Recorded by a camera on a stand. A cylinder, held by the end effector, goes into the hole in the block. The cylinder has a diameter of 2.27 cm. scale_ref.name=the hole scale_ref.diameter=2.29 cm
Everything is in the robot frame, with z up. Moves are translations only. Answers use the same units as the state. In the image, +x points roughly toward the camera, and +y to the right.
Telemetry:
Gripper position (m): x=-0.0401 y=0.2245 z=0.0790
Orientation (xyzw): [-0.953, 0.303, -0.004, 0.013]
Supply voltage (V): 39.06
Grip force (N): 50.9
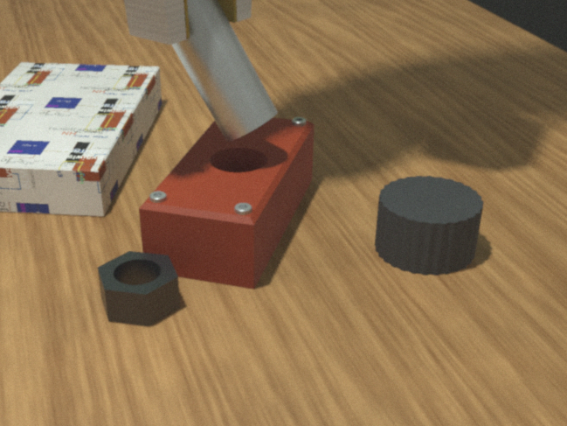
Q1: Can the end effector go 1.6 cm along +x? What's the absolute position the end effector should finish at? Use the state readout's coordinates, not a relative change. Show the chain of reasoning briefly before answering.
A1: Now at x=-0.0401 y=0.2245 z=0.0790
Move by x=0.0160 y=0.0000 z=0.0000
x: -0.0401 + 0.0160 = -0.0241
y: 0.2245 + 0.0000 = 0.2245
z: 0.0790 + 0.0000 = 0.0790
Final answer: x=-0.0241 y=0.2245 z=0.0790
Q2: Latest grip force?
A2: 50.9 N
